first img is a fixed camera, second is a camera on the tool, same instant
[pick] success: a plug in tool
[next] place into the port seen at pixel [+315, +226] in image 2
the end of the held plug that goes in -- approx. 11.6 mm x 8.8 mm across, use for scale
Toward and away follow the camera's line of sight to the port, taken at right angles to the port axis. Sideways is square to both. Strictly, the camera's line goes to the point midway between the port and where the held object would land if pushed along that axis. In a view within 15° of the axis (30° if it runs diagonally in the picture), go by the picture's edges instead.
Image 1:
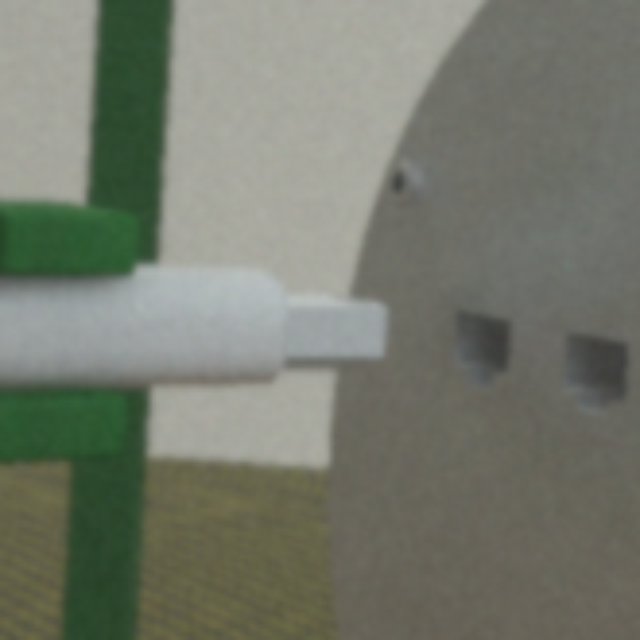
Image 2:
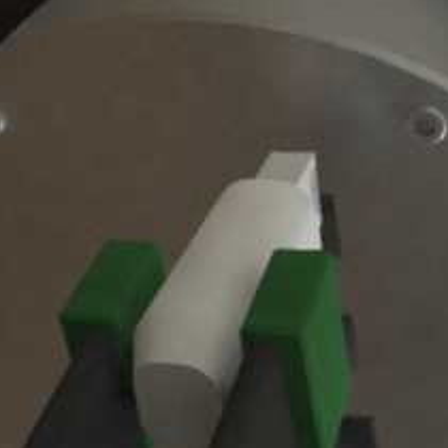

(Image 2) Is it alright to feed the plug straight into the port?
No. Swing the plug's tail end 2.2° right and 4.4° to the far side, pivoting on its tip. Move the plug 5 mm right and 12 mm to the far side. Then slide it straight in.
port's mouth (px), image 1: [481, 342]
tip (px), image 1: [366, 325]
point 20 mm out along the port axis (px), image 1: [350, 345]
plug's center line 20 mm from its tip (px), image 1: [223, 325]
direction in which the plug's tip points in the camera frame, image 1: [0.77, 0.03, 0.63]
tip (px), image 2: [296, 187]
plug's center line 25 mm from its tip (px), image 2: [252, 269]
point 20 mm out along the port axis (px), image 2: [288, 299]
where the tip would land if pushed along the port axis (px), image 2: [310, 155]
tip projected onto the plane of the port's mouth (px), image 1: [426, 324]
